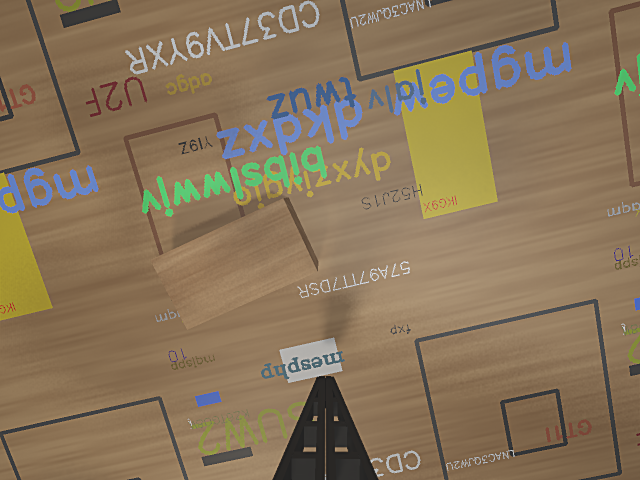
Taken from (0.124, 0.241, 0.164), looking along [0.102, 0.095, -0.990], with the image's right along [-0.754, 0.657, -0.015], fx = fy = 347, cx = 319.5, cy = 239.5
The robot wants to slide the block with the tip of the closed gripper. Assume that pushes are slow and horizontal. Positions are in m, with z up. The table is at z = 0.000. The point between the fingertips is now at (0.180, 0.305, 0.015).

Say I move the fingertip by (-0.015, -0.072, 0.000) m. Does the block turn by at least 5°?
Yes
